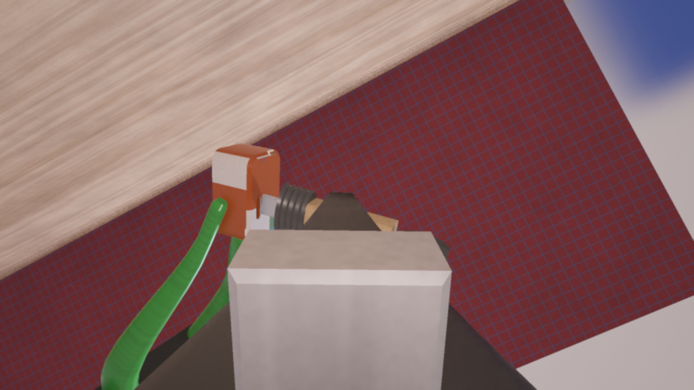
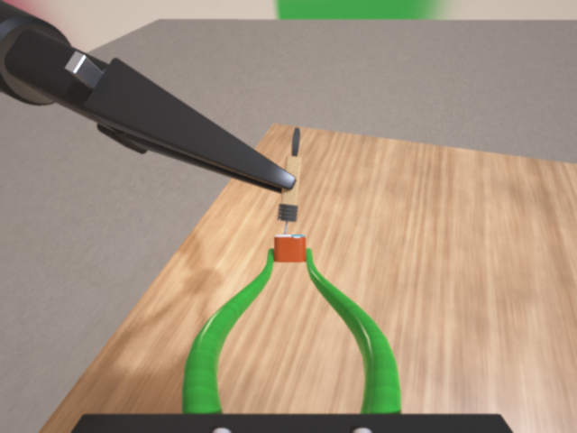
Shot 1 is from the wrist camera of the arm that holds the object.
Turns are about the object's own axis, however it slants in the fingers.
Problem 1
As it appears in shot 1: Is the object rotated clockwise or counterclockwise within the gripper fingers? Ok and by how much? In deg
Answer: counterclockwise, 1 degree
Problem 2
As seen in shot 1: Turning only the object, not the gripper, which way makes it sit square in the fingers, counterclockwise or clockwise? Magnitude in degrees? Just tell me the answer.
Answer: clockwise, 1 degree
